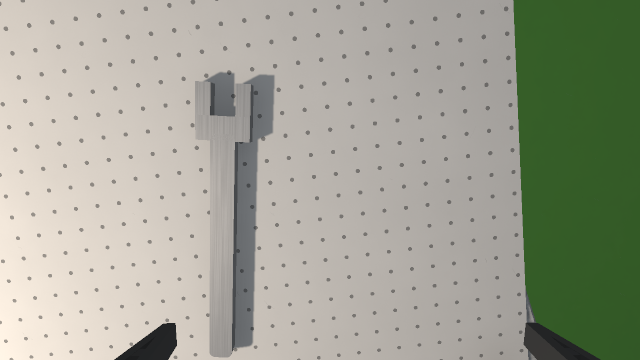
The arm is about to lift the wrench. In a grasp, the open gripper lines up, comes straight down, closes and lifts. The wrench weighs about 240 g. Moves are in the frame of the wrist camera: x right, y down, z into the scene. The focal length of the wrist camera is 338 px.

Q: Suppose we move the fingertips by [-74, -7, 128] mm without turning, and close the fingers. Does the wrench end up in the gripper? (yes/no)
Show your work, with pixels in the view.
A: Open fingertips: [147, 237] and [301, 237]
Their height above the table: 5 mm
Way in: clear.
The fingers overlap it by 5 mm from their tips.
Width at the pads: 15 mm
Once gripped, the pads press on it head-on.
Weight: about 240 g
Center of mass: [223, 214], 16 mm horizontally from the middle of where it's gripped
The pads can hold that.
Answer: yes

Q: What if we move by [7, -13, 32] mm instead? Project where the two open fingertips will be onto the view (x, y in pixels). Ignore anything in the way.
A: [228, 264] and [493, 264]

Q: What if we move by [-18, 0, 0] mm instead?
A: [114, 334] and [463, 333]

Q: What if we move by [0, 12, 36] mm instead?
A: [213, 324] and [471, 324]

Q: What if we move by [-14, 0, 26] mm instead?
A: [169, 302] and [446, 302]

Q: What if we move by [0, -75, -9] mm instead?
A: [161, 73] and [545, 75]

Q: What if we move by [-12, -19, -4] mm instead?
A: [128, 272] and [491, 272]
